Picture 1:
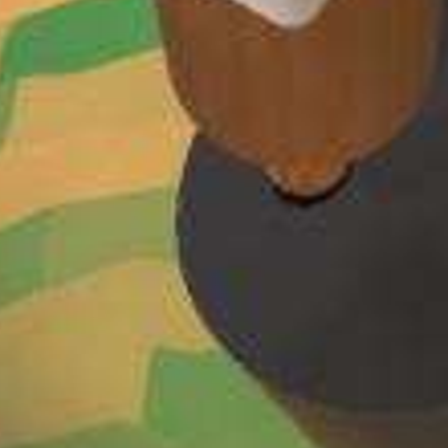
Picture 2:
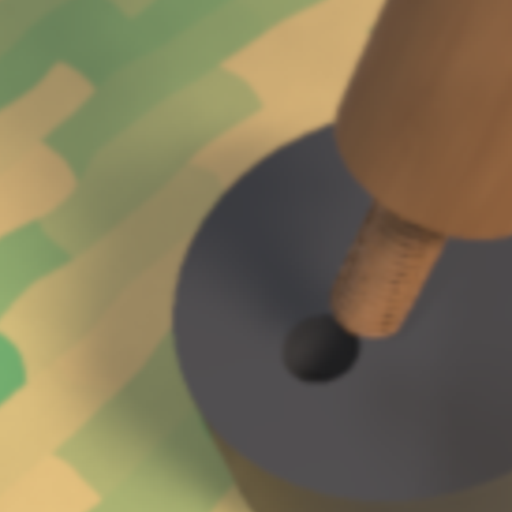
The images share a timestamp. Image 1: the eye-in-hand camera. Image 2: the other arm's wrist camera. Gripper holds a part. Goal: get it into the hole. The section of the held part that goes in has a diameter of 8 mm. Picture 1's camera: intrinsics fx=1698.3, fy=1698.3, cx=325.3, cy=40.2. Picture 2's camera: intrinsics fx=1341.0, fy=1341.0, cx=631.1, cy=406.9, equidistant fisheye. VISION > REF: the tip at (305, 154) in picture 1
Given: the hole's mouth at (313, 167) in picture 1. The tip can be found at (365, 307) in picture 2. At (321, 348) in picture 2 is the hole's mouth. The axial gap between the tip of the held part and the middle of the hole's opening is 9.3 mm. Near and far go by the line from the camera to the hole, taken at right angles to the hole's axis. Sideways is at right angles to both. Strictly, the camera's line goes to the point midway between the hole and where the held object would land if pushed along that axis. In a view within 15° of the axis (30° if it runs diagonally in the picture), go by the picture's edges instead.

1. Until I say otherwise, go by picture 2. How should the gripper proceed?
Tilt the part's top 26.1° to the left, pivoting on its tip. Move the part 0.6 cm to the left and 0.3 cm further from the camera. Then slide it straight in.
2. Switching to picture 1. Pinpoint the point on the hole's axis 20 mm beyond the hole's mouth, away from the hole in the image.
(223, 46)
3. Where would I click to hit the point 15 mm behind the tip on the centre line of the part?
(302, 86)
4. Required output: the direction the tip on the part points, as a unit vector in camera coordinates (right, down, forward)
[0.01, 0.43, 0.90]
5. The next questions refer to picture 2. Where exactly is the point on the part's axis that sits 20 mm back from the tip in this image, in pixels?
(433, 173)
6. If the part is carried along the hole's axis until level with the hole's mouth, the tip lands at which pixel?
(377, 355)
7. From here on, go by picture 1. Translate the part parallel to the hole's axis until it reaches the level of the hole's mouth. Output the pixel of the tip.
(345, 208)
